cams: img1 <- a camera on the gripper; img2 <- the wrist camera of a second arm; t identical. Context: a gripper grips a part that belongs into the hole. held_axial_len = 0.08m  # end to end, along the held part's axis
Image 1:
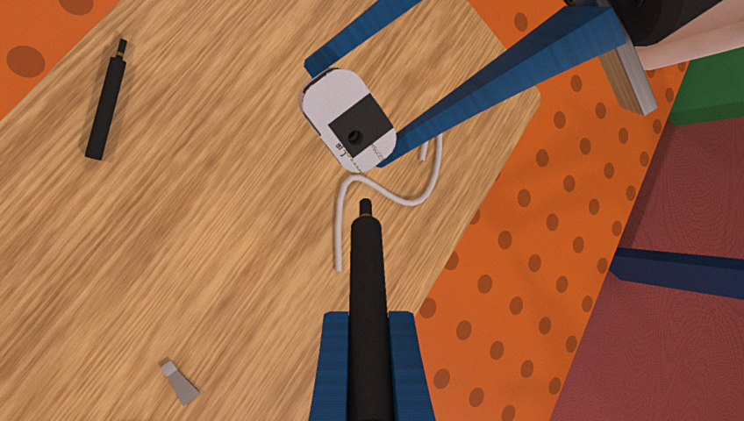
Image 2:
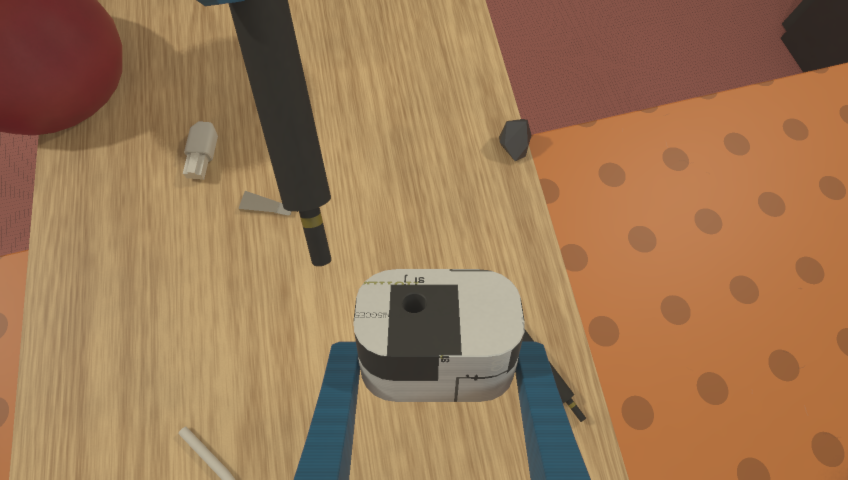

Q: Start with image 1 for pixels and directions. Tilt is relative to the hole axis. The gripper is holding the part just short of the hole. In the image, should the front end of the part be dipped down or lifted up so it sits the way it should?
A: down
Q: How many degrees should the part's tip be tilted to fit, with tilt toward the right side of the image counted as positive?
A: -11°
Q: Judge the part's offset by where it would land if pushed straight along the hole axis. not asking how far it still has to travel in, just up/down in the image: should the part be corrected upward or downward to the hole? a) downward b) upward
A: b
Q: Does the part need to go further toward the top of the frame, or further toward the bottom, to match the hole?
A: Further toward the top
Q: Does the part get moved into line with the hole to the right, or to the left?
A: left
